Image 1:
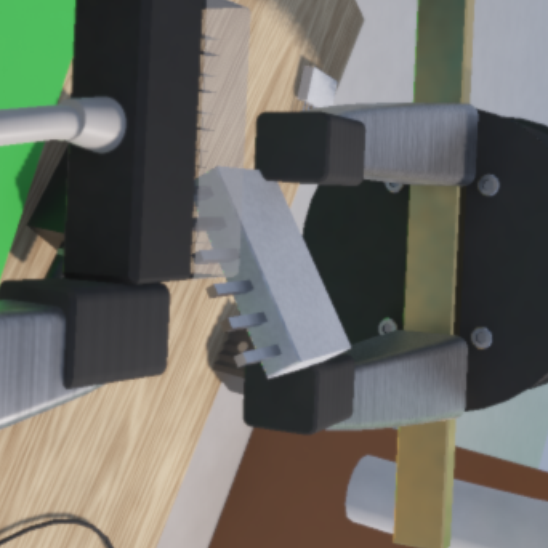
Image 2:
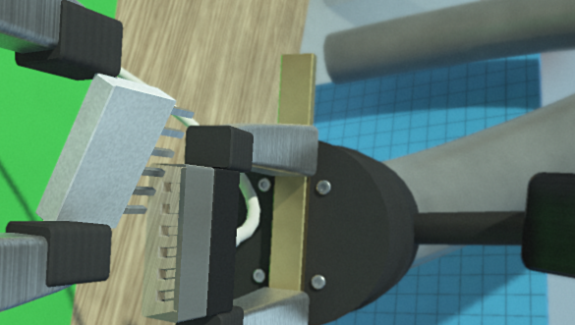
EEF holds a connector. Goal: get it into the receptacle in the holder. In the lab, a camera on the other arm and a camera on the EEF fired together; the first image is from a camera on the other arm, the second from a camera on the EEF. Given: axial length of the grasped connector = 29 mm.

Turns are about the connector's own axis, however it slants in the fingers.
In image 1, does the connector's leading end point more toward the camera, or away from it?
Toward
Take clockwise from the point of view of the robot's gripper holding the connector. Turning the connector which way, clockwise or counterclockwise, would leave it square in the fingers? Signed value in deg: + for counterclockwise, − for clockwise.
29
